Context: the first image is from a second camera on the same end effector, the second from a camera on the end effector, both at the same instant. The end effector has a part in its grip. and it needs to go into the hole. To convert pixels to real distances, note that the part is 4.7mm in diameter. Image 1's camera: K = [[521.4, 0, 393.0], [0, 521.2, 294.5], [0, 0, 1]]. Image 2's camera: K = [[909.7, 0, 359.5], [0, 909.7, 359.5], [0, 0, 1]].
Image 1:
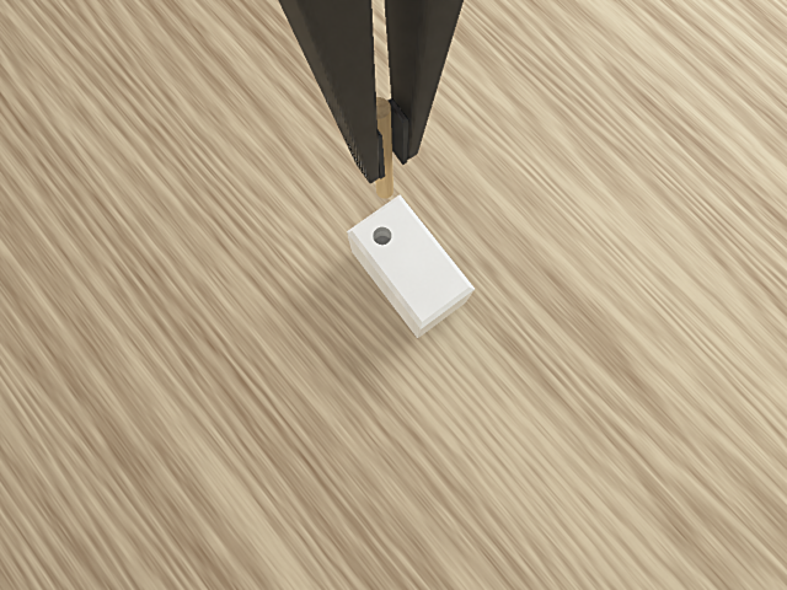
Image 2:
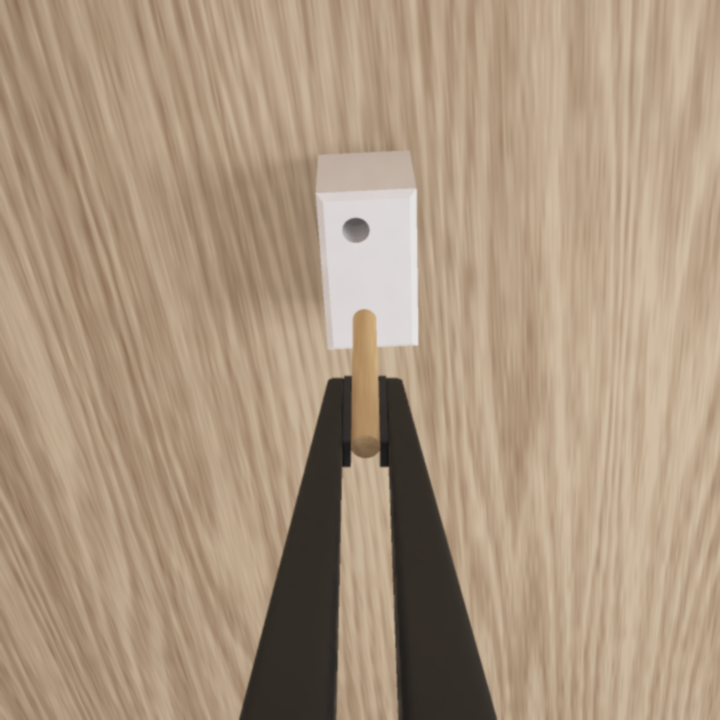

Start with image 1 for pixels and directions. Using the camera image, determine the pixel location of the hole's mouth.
[382, 235]
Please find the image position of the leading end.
[385, 190]
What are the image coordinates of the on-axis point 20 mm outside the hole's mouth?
[380, 215]
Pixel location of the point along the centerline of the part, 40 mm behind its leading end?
[378, 109]
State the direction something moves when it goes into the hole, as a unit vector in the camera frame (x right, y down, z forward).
[0.00, 0.21, 0.98]
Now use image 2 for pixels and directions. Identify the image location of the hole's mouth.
[355, 230]
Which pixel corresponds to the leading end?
[364, 319]
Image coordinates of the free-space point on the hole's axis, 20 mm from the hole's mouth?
[357, 270]
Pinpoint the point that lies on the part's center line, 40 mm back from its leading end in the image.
[365, 444]
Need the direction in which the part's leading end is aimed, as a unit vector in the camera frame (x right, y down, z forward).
[0.00, -0.55, 0.84]
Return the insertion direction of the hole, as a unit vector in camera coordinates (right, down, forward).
[-0.02, -0.55, 0.84]
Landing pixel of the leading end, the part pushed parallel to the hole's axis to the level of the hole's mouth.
[361, 234]
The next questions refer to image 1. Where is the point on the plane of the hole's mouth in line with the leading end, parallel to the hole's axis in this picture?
[386, 236]
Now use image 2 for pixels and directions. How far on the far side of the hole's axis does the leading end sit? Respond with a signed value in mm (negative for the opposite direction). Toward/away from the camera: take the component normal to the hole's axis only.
1.1
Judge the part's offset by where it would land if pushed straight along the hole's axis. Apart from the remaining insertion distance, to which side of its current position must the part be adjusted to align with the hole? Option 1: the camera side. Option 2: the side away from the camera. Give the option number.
1
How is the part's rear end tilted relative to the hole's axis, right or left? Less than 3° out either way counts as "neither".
neither
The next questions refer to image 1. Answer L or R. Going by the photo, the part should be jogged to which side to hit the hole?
L
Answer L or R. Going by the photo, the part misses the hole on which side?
R
